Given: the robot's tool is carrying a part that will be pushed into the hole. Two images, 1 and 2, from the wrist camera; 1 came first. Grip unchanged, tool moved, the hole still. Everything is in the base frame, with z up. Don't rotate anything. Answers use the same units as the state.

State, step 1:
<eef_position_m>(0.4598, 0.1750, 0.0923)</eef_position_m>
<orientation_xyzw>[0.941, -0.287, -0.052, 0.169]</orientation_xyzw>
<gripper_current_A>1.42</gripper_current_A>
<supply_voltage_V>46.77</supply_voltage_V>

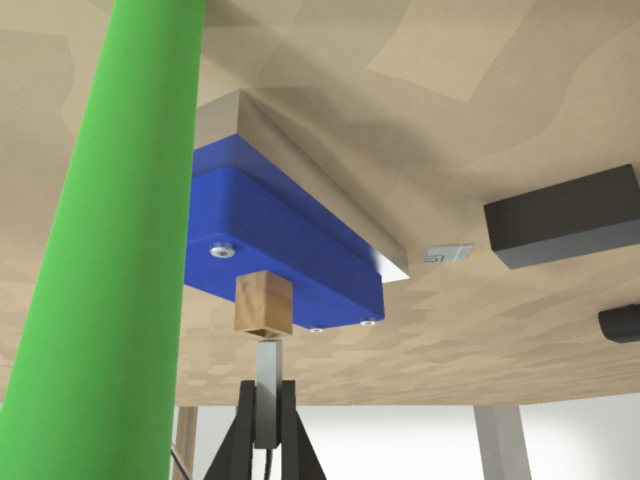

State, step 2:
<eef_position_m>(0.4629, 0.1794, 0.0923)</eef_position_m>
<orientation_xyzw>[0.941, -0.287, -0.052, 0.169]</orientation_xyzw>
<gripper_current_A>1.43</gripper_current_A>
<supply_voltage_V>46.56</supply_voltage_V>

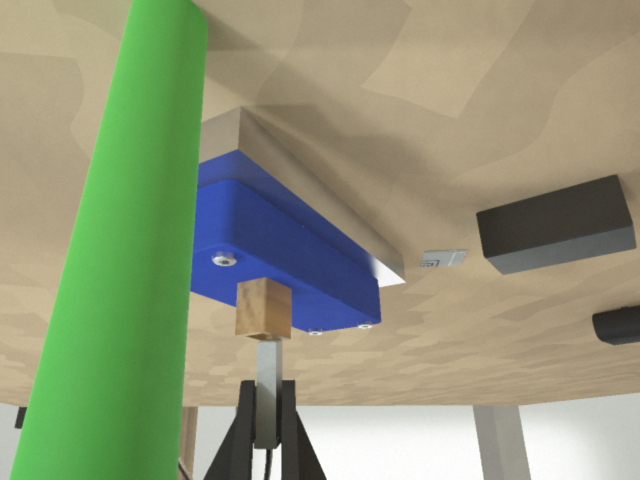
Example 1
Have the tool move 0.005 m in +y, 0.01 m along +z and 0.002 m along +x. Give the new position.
(0.4649, 0.1844, 0.1023)
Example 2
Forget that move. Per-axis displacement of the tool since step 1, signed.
(0.0031, 0.0044, 0.0000)
